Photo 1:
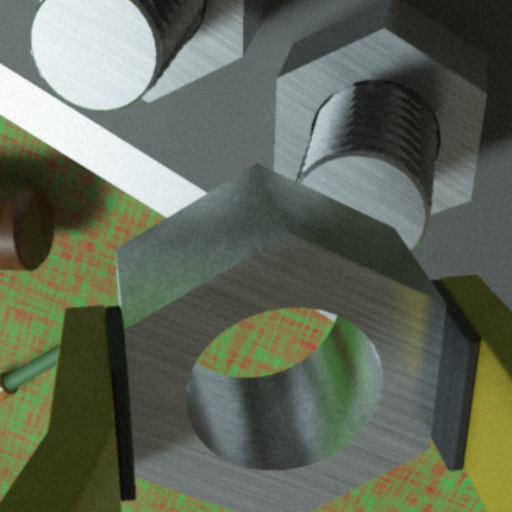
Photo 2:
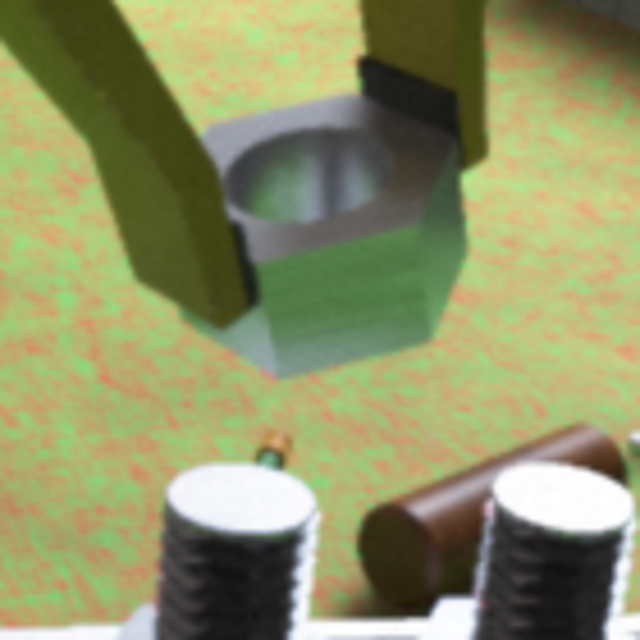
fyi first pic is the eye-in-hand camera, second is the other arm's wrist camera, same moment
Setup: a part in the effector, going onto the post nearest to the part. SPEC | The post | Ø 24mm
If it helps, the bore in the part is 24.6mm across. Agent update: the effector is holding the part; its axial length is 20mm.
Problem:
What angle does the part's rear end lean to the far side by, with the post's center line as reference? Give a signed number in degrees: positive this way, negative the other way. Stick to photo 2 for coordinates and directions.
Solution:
-17

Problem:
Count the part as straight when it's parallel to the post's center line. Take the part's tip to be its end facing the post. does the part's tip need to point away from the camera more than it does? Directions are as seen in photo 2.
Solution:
no

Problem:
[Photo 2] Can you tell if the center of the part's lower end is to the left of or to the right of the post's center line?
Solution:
Right

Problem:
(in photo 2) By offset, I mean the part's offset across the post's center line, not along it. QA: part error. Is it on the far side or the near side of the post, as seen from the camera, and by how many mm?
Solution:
Far side, 6 mm

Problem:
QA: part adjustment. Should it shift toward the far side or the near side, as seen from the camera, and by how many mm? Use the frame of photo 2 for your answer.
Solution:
Near side, 6 mm

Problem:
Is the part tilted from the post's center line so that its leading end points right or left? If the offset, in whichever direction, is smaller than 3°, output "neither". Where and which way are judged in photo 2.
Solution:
Right

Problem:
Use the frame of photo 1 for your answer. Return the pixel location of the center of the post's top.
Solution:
[357, 214]

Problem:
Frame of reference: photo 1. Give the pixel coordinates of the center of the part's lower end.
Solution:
[254, 306]

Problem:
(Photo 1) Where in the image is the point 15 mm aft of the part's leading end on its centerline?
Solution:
[275, 367]

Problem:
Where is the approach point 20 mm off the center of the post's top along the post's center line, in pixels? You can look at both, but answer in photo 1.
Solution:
[343, 279]

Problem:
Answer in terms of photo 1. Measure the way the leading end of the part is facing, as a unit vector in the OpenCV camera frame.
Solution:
[-0.08, -0.46, 0.88]

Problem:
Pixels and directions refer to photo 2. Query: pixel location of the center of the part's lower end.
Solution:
[326, 287]

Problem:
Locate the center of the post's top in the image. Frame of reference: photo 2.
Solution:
[241, 497]

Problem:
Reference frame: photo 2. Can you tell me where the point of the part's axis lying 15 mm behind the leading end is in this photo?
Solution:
[312, 204]

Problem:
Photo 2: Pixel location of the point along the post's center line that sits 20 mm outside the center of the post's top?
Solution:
[253, 375]

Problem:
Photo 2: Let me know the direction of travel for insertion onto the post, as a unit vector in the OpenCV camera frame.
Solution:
[-0.11, 0.93, 0.35]

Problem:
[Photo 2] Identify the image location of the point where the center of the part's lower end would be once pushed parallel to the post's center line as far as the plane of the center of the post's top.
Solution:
[304, 485]

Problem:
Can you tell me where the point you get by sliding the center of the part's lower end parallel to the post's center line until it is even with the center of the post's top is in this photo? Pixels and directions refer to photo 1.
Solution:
[292, 197]

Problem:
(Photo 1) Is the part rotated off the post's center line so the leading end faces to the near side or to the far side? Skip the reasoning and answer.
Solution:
Far side

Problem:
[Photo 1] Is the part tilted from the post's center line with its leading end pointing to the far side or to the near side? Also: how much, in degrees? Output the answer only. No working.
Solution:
8° to the far side
